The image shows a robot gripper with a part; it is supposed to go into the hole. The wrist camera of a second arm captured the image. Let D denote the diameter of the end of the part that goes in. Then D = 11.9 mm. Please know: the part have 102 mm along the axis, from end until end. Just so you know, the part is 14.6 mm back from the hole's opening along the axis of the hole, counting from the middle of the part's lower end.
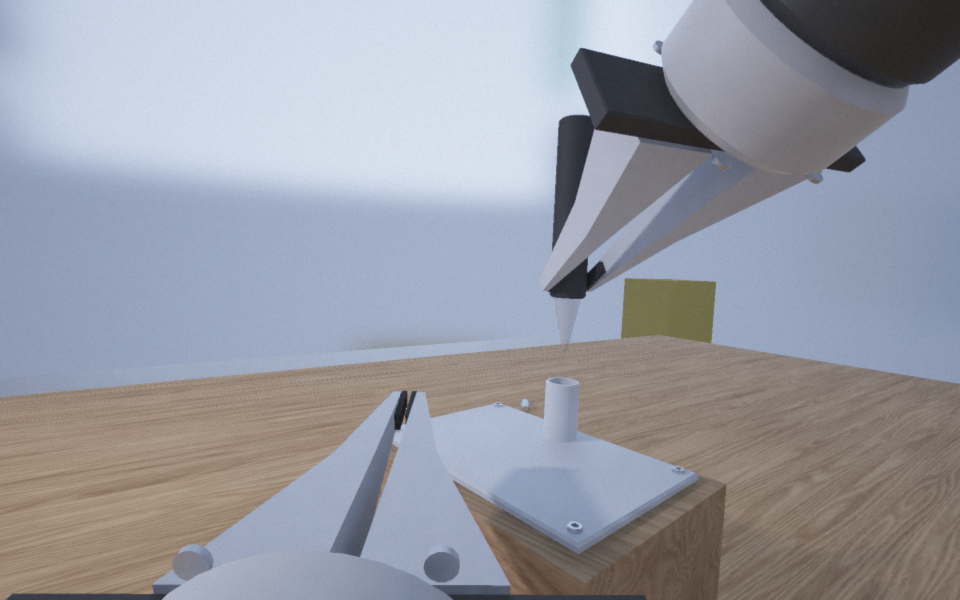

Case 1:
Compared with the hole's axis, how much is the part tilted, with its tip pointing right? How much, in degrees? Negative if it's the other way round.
0.0

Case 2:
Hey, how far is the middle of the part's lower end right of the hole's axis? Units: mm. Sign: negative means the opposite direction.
0

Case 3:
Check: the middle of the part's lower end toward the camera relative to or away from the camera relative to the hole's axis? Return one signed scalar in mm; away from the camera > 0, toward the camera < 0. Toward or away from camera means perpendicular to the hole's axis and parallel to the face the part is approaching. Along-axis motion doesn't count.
0

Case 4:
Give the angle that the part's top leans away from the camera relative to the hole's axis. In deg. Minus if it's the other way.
0.0
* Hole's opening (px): (562, 381)
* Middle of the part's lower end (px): (564, 349)
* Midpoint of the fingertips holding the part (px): (564, 287)
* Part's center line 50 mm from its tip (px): (570, 238)
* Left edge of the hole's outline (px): (549, 380)
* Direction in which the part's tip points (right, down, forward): [-0.04, 1.00, 0.07]
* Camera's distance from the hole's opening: 22.1 cm
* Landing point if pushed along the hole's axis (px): (562, 381)
